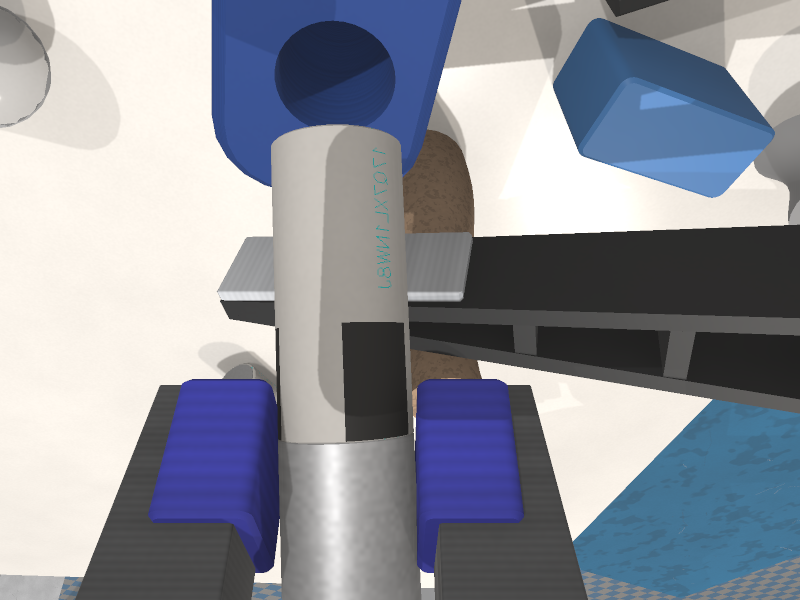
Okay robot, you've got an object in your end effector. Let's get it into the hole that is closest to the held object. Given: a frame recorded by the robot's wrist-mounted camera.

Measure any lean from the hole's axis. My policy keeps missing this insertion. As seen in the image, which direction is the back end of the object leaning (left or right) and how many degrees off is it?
Right, 4.2 degrees

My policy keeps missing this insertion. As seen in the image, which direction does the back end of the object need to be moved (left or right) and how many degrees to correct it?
Left, 4.2 degrees

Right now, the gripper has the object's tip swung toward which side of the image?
Left

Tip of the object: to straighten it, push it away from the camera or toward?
Away
